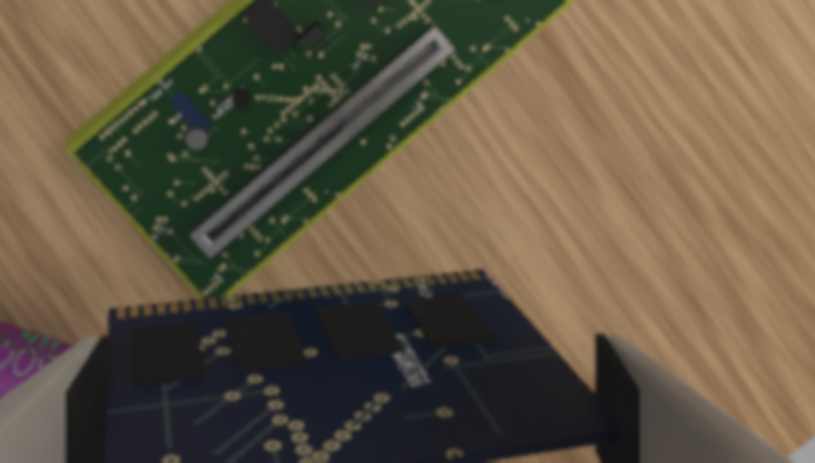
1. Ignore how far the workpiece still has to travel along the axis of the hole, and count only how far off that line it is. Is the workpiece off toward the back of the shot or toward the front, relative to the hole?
Toward the back
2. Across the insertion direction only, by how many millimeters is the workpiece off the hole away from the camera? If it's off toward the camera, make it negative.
+12.3 mm
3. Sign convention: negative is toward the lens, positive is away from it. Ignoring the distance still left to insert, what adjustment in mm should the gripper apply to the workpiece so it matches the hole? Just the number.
-12.3
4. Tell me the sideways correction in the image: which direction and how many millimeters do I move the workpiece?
Right, 4.5 mm
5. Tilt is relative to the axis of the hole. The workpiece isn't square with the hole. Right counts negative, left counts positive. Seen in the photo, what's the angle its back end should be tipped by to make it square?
10°
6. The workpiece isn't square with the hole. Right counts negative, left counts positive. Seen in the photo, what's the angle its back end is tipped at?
-10°
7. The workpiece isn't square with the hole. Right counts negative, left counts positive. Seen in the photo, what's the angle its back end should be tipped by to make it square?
10°
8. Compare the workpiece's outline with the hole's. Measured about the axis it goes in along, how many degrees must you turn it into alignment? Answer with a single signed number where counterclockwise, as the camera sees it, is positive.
+40 degrees
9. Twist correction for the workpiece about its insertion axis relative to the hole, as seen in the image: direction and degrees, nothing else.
counterclockwise 40°
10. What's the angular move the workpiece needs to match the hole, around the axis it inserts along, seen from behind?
40 degrees counterclockwise
